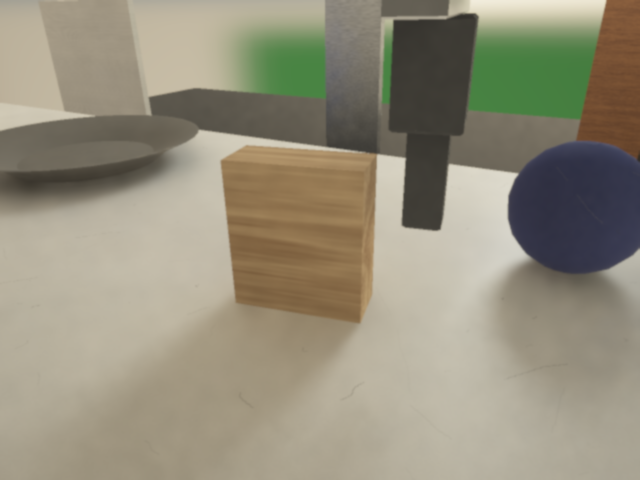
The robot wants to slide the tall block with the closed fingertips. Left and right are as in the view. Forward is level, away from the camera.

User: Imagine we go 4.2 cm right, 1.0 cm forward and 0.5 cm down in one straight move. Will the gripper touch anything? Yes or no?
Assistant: No
